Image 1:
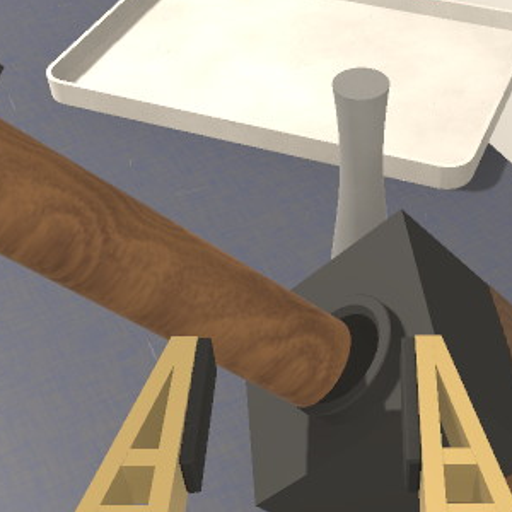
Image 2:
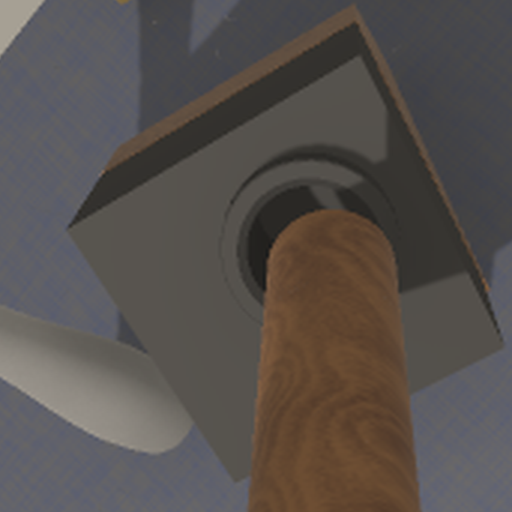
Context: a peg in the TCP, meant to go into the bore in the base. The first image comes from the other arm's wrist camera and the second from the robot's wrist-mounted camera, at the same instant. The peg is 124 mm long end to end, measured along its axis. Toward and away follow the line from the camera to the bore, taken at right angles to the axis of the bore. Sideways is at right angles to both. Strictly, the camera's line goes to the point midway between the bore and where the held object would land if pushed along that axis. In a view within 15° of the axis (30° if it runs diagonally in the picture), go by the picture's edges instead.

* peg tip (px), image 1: [318, 362]
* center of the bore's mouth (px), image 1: [336, 353]
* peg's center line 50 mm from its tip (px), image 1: [173, 283]
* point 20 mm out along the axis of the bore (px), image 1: [289, 321]
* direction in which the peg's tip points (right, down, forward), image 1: [0.73, 0.43, 0.54]
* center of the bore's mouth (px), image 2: [310, 254]
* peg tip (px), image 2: [331, 271]
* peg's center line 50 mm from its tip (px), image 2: [332, 390]
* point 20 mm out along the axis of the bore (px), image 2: [309, 283]
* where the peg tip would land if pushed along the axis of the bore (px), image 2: [331, 267]
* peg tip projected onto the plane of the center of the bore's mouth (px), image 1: [325, 368]
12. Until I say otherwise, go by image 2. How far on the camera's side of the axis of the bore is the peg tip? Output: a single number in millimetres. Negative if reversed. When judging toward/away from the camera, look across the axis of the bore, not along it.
-3
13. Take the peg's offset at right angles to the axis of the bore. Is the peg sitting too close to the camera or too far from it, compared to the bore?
Too far
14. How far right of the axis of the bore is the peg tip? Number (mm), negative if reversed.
5
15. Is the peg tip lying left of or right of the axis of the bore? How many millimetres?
right, 5 mm
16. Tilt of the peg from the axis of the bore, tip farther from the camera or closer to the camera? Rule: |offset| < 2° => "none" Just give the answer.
closer
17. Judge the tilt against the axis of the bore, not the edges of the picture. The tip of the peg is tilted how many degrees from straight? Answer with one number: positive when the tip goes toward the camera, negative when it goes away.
+7°
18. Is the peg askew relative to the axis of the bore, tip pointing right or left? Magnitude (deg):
0°
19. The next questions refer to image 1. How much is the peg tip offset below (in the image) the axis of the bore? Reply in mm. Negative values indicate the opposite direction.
5
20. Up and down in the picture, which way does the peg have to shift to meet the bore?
Up
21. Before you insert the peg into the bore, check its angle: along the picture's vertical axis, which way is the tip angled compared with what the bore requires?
Up
